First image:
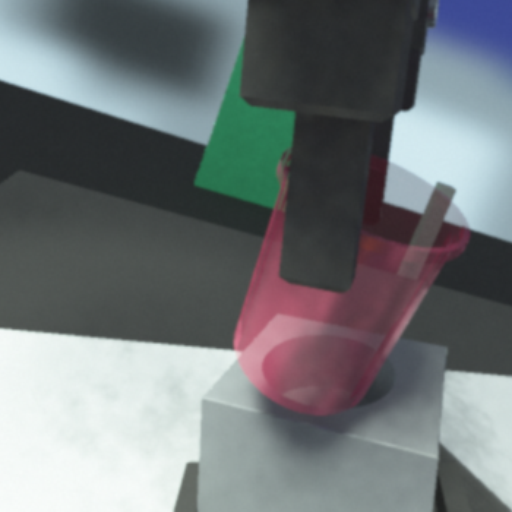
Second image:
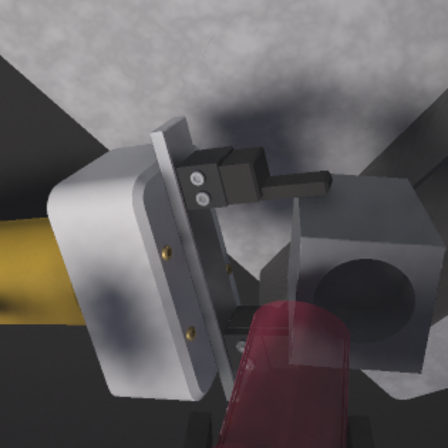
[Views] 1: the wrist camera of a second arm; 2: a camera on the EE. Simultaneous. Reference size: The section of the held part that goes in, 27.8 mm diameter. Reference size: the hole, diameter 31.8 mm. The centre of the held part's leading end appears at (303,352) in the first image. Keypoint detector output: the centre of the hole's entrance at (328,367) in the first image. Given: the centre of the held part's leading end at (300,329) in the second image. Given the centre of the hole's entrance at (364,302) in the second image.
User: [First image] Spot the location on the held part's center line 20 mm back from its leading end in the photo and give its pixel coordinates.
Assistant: (339,271)
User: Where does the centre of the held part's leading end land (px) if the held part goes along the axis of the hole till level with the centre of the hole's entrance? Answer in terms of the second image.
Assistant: (298,296)
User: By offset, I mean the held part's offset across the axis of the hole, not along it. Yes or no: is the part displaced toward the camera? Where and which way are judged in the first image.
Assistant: Yes
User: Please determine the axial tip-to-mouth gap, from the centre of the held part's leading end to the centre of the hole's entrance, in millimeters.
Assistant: 14.1
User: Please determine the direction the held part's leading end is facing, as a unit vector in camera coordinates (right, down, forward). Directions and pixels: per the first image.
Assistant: [-0.34, 0.87, 0.36]
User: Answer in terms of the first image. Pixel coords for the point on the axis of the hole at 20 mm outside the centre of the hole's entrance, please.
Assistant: (334,287)
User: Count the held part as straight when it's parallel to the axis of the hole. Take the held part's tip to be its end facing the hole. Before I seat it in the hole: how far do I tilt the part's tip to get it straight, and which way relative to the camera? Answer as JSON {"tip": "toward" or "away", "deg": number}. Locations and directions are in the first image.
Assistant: {"tip": "toward", "deg": 14}
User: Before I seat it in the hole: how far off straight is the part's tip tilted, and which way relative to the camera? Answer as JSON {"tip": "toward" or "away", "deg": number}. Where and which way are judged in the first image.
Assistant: {"tip": "away", "deg": 14}
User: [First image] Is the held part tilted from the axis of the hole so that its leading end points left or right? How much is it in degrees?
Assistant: 16° left
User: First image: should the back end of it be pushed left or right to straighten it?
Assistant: left
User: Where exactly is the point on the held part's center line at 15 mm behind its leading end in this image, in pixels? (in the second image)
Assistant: (292,383)
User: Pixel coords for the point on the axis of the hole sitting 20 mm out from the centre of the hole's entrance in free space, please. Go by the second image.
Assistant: (376,352)
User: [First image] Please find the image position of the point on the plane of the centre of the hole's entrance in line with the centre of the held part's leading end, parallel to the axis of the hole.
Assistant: (298,418)
